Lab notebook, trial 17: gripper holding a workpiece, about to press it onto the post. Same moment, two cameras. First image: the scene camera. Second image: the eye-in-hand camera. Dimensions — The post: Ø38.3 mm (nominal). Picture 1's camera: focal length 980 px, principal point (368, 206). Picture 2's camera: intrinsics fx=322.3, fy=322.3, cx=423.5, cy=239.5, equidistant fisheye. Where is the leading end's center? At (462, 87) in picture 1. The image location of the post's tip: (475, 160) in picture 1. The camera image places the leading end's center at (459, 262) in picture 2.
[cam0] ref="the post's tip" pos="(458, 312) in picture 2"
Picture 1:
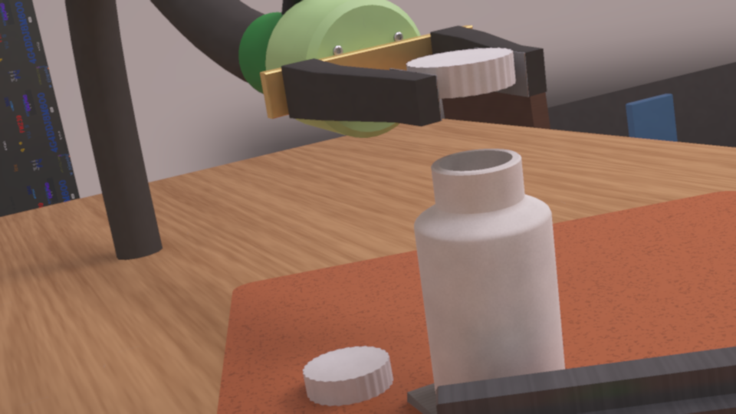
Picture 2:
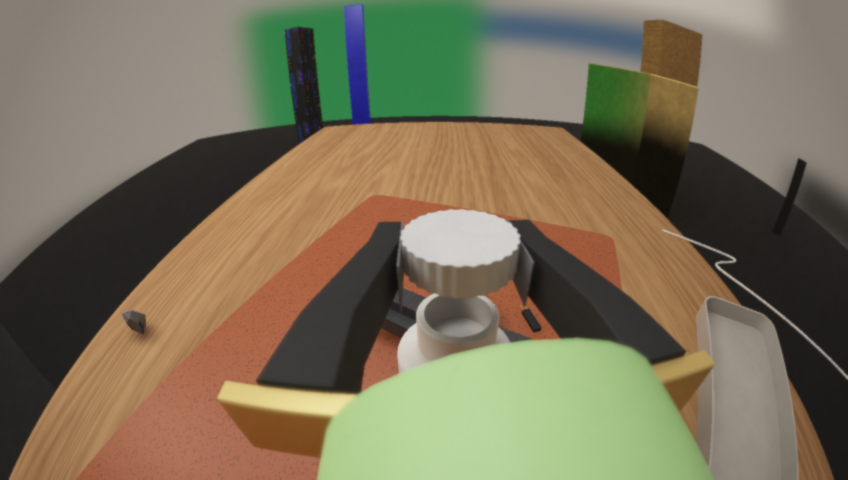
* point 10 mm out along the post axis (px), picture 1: (473, 137)
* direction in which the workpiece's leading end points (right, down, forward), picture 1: [0.13, 0.95, 0.27]
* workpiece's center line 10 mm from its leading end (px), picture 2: (460, 240)
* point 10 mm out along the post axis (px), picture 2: (459, 295)
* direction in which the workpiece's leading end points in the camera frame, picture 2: [0.03, 0.87, 0.48]
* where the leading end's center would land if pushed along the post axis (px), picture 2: (456, 320)
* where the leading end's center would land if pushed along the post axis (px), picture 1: (470, 157)
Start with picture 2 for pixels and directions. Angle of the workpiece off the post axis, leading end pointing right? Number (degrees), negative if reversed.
+1
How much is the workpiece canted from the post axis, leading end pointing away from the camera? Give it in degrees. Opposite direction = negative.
+1
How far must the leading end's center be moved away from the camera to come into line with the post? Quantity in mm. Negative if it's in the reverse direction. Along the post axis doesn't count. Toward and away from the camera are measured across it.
+5.6
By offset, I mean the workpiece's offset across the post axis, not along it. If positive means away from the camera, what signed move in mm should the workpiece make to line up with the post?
+5.6 mm
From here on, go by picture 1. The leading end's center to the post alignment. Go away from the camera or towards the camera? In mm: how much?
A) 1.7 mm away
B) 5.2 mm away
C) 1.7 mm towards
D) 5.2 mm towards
D
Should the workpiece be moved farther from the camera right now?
No
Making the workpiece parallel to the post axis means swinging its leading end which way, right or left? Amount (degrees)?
0°
